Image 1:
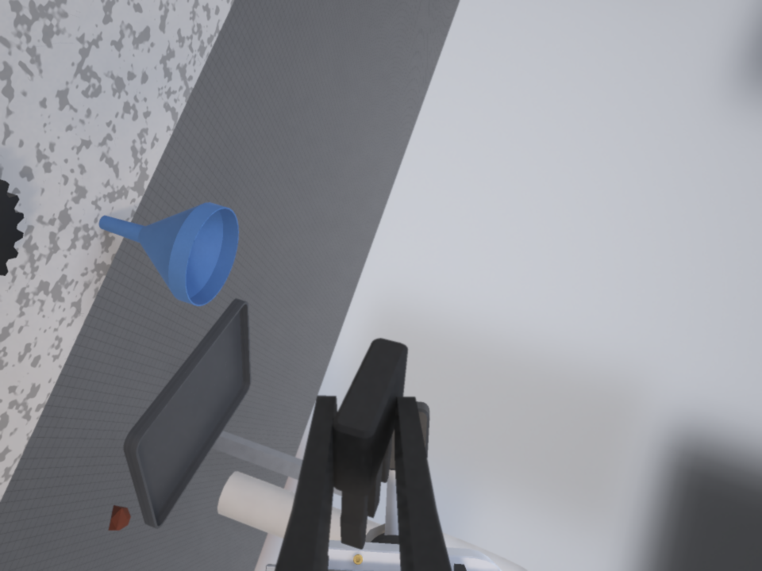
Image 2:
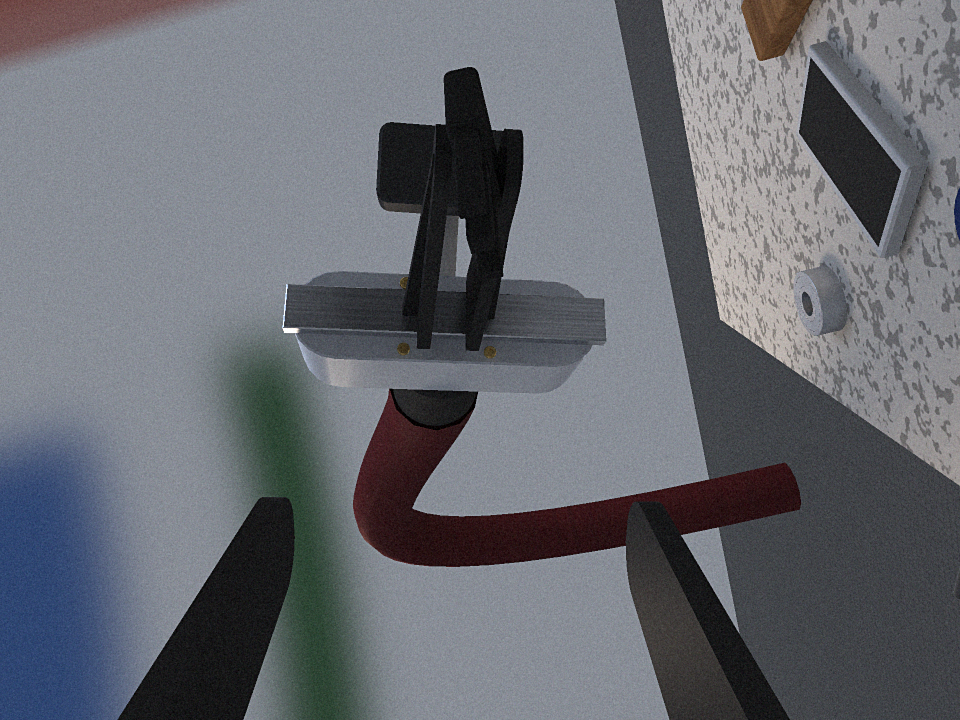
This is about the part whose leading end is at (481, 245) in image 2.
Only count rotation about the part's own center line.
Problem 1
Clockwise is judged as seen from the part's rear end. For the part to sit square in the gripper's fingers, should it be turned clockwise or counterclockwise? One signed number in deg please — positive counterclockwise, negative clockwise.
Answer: 18
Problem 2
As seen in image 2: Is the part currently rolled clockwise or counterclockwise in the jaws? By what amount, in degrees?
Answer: 18 deg counterclockwise
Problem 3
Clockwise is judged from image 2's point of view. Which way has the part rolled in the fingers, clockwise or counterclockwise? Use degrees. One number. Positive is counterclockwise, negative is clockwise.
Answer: 18
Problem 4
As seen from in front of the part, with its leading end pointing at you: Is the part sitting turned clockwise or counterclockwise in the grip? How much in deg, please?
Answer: 18 deg counterclockwise
